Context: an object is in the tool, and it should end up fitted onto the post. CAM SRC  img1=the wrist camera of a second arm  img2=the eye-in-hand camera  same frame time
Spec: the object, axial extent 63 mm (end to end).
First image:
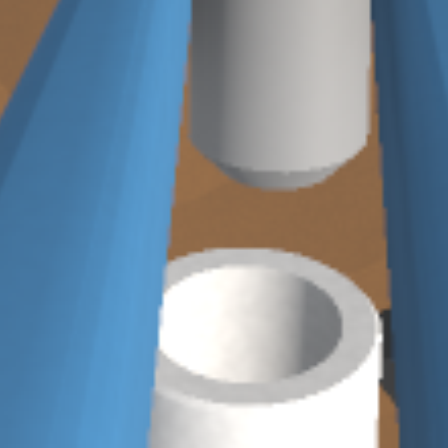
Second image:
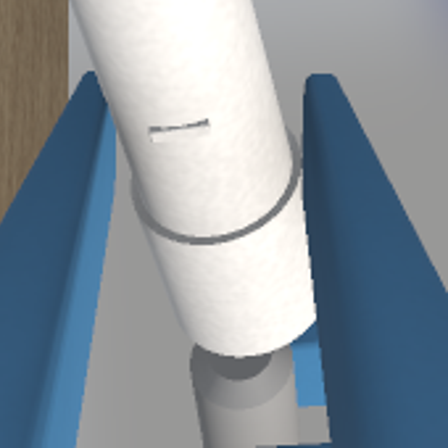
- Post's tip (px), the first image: x=277, y=165
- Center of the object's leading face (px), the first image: x=247, y=322
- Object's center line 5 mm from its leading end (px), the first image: x=244, y=404
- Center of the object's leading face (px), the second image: x=250, y=285
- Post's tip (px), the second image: x=239, y=350
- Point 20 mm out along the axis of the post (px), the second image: x=221, y=214
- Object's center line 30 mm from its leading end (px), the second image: x=177, y=50
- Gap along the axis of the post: 8.1 mm
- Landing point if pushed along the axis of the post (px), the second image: x=257, y=336
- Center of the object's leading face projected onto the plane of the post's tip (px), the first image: x=250, y=176
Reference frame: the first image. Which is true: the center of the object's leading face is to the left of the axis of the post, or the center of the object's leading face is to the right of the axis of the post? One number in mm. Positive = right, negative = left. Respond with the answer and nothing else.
-1.4
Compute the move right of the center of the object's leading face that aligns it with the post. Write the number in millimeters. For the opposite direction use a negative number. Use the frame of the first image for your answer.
1.4
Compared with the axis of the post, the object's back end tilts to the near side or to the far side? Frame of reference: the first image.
Far side
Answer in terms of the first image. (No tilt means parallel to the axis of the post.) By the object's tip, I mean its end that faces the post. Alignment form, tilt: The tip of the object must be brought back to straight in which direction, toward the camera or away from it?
The tip must be brought back 7° away from the camera.
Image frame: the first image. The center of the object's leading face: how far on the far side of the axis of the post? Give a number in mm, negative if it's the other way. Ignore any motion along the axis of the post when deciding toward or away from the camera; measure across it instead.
-1.5
